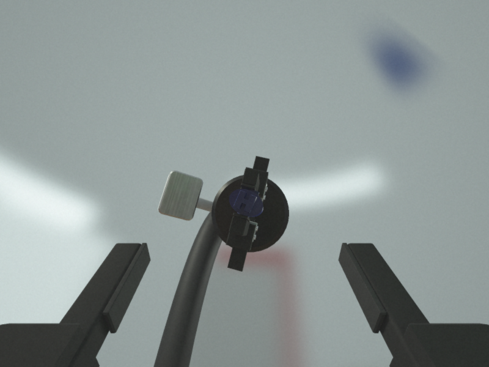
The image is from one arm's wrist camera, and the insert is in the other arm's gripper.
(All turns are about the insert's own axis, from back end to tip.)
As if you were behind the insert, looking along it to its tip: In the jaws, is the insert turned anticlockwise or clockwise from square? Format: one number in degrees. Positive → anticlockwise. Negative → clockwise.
10
